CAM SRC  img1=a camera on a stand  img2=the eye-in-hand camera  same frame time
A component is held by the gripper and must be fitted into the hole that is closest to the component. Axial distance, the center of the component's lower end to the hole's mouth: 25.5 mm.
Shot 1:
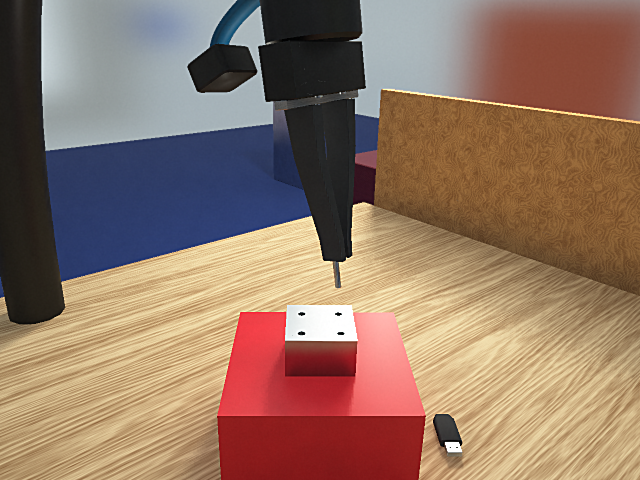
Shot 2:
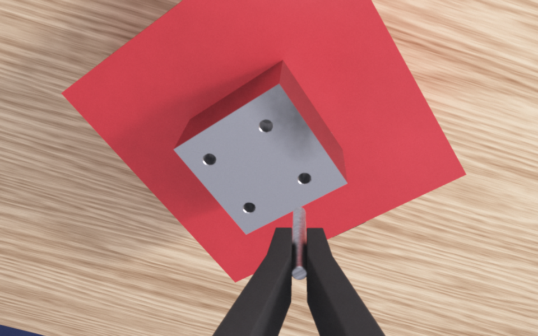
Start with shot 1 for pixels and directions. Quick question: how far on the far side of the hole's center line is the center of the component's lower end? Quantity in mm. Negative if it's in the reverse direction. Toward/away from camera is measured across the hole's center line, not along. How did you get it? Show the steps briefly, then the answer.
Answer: Shot 1: tip at [338, 287], hole at [338, 314]
Shot 2: tip at [299, 212], hole at [304, 178]
Let g be the gap along the axis, d the offset away from shot 1's camera, and s the offset to the right in shot 1
s ≈ -0.9 mm
In shot 1 it looks 21.3 mm out along the axis: 0.87 g + 0.49 d = 21.3
In shot 2 it looks -2.0 mm across the axis (right is positive): 0.88 d + 0.47 s = -2.0
Solving: g = 25.5 mm, d = -1.8 mm
So: -1.8

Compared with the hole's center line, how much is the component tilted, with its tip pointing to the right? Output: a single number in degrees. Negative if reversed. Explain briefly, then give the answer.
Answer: Tip at [338, 287]
20 mm back along its center line: [335, 263]
If it were straight, that would be at [339, 264]
The difference has a component of 3.4 px to the left
At about 1.26 px/mm, that's 3.4 / 1.26 = 2.7 mm
Its tail end leans asin(2.7 / 20) = 8° that way, so its tip points to the right
So: 8

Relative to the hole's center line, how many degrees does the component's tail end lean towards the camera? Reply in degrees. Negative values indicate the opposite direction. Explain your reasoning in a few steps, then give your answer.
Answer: Tip at [338, 287]
20 mm back along its center line: [335, 263]
If it were straight, that would be at [339, 264]
The difference has a component of 0.9 px further from the camera
At about 0.52 px/mm, that's 0.9 / 0.52 = 1.7 mm
Its tail end leans asin(1.7 / 20) = 5° that way, so its tip points nearer to the camera
So: -5

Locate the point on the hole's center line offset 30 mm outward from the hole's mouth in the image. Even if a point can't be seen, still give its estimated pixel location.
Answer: [339, 281]

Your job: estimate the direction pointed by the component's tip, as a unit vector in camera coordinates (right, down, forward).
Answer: [0.11, 0.95, 0.28]

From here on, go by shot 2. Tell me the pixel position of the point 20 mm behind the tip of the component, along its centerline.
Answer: [299, 237]

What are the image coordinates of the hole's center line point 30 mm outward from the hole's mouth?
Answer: [304, 219]

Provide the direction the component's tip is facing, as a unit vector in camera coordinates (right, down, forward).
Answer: [0.06, -0.35, 0.93]

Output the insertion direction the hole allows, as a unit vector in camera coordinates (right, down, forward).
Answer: [0.07, -0.50, 0.86]

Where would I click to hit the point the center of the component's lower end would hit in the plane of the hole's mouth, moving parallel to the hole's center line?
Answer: [300, 178]

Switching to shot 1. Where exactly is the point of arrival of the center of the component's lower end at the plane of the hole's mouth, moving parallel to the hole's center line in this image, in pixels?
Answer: [337, 315]
